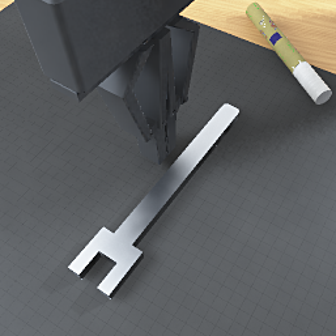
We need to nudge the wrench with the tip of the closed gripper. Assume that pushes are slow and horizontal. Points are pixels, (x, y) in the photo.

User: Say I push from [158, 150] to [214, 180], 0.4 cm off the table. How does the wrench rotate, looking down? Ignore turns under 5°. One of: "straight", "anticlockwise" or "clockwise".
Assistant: clockwise

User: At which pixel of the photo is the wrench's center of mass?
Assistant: [164, 192]
